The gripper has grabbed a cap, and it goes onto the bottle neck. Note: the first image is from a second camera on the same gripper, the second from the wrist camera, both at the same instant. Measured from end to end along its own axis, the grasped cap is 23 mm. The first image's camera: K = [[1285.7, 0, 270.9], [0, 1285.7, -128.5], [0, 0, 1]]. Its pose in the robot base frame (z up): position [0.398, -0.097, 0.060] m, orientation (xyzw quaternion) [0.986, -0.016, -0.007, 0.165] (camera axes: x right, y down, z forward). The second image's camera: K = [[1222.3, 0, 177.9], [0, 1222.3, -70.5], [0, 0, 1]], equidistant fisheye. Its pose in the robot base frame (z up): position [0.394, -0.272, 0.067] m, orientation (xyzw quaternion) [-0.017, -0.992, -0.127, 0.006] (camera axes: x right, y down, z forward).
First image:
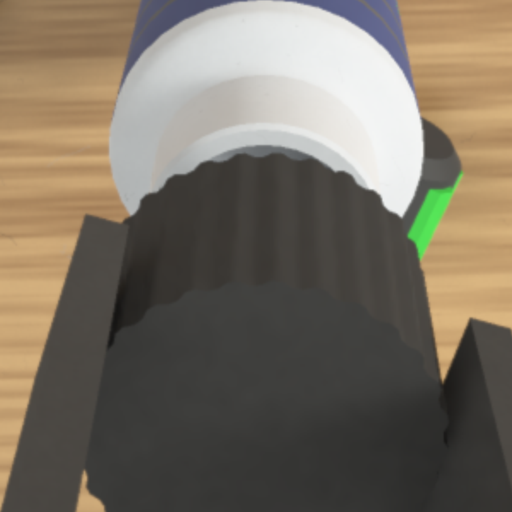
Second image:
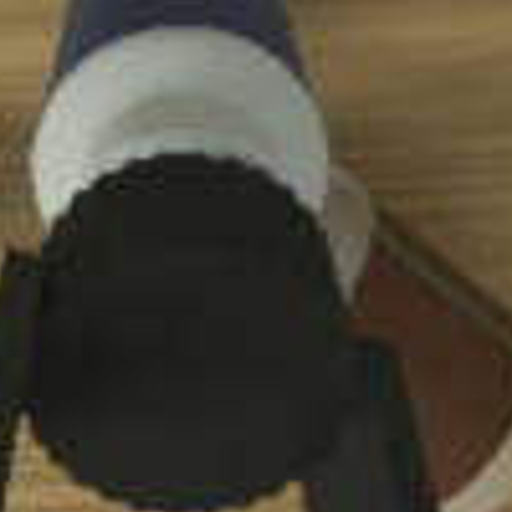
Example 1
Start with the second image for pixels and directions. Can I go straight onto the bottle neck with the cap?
Yes. It's lined up and straight, so push it straight on.
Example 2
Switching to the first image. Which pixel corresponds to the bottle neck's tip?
(264, 231)
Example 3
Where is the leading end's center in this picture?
(263, 293)
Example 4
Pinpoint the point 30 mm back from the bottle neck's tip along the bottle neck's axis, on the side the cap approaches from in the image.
(260, 402)
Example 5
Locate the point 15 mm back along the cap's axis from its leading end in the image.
(261, 384)
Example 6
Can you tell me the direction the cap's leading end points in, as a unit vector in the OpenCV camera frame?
[0.01, -0.33, 0.95]
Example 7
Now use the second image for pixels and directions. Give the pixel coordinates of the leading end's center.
(185, 284)
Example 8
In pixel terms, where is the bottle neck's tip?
(183, 233)
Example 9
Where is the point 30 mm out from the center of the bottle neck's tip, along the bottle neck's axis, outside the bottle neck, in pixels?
(189, 360)
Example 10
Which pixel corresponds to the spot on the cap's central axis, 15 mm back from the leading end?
(187, 352)
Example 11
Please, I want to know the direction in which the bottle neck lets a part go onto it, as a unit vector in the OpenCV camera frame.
[-0.02, -0.25, 0.97]
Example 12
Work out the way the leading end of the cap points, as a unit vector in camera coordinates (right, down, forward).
[-0.02, -0.25, 0.97]
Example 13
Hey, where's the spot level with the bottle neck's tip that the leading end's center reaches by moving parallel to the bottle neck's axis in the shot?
(183, 236)
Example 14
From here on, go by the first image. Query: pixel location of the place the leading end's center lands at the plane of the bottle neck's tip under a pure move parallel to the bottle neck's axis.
(264, 228)
